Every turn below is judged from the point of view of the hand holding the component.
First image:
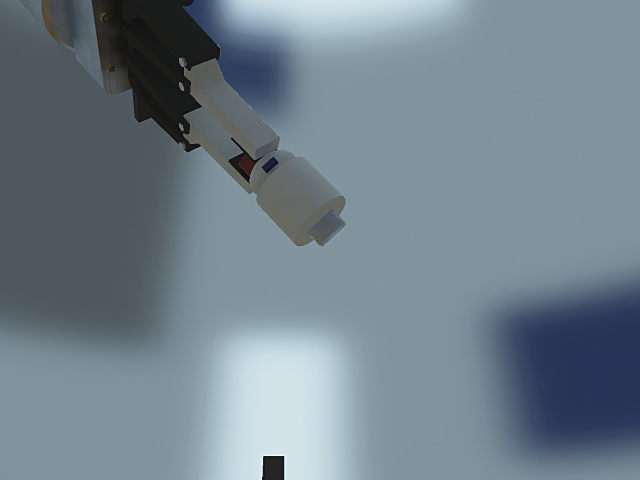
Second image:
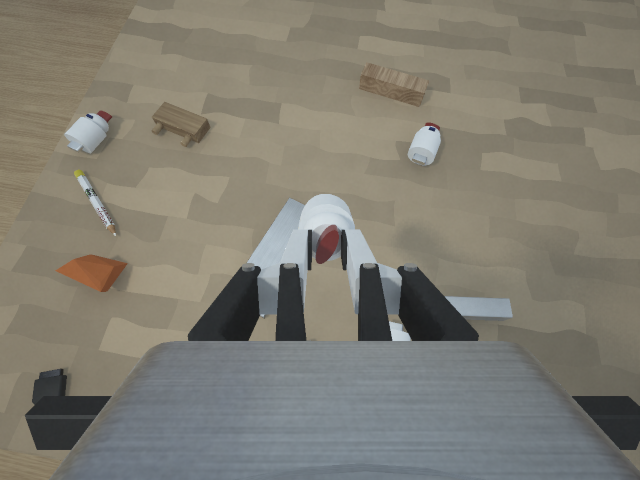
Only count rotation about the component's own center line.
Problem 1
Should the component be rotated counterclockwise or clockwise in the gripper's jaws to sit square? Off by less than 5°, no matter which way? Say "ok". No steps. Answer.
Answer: Counterclockwise
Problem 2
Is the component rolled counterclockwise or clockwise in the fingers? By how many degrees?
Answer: Clockwise, 27°
